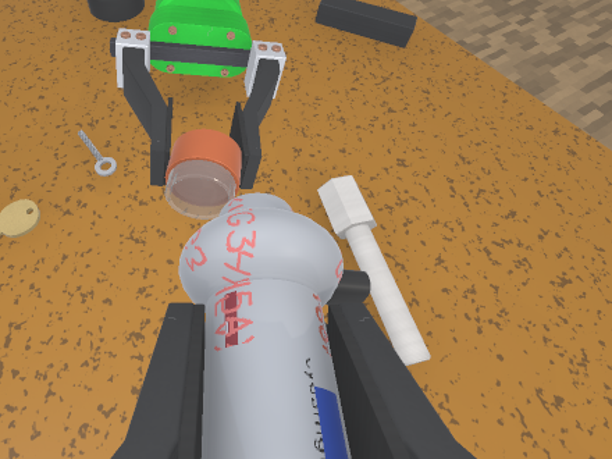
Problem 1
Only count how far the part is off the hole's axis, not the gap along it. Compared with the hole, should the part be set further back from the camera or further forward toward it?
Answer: Further back
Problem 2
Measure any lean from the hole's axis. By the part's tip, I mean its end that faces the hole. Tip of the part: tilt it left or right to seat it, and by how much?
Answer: Right by 6°
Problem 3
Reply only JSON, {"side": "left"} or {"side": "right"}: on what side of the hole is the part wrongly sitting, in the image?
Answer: {"side": "right"}
